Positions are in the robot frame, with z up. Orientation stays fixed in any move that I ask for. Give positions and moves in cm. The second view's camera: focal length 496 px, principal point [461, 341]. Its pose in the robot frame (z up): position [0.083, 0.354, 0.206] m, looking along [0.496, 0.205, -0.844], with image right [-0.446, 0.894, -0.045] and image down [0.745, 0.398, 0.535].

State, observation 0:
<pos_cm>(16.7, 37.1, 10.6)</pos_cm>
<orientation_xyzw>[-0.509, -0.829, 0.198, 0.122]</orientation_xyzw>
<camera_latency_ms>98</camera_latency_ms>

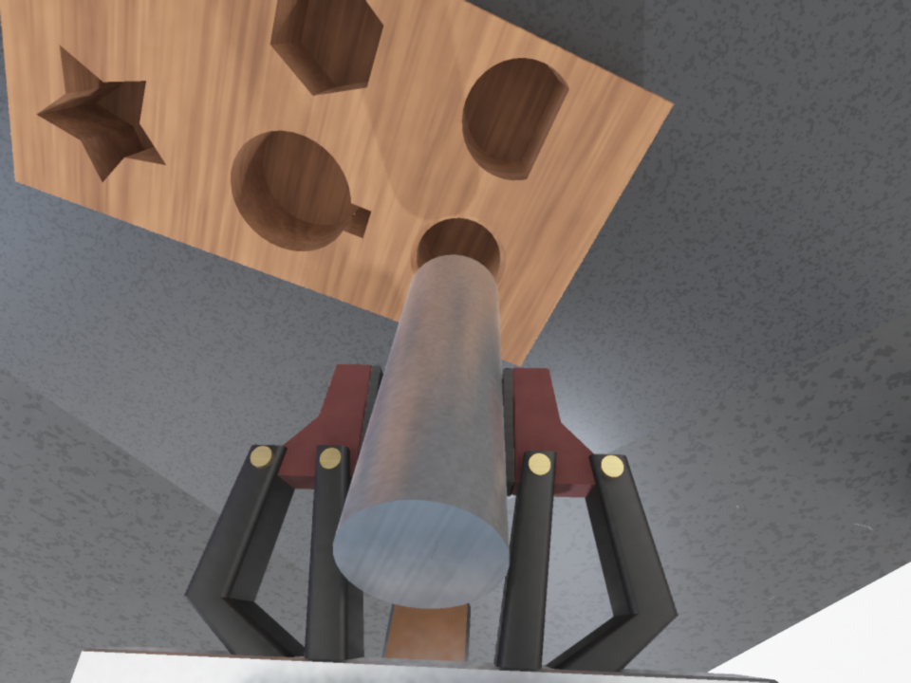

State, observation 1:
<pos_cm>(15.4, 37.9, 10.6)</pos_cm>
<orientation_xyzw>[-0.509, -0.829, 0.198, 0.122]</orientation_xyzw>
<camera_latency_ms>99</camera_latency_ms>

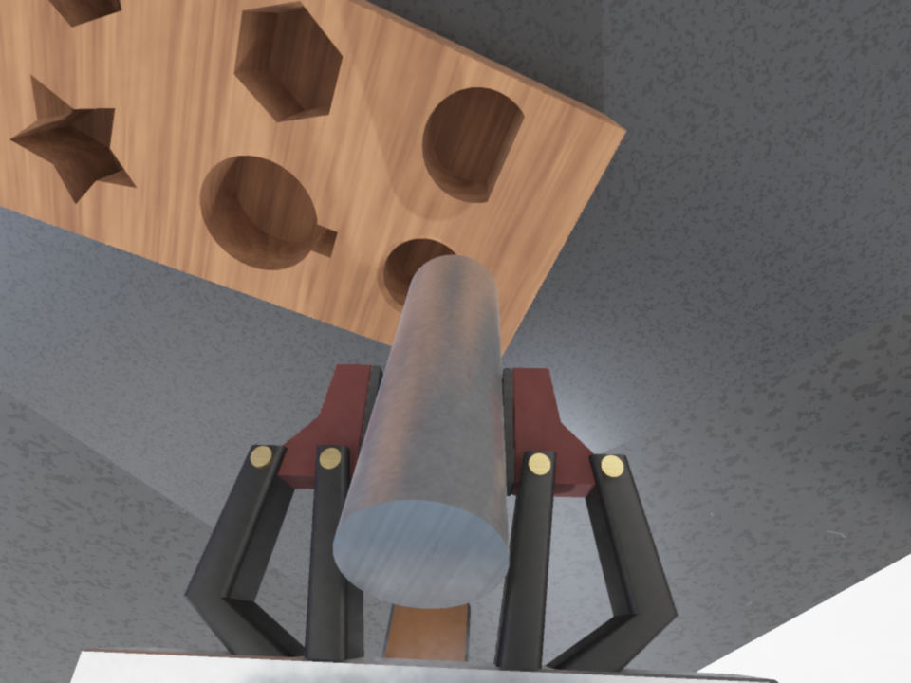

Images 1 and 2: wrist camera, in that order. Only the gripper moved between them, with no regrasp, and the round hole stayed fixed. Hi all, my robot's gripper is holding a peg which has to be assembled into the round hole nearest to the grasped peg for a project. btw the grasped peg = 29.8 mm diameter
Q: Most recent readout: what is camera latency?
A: 99 ms
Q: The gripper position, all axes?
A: (15.4, 37.9, 10.6)
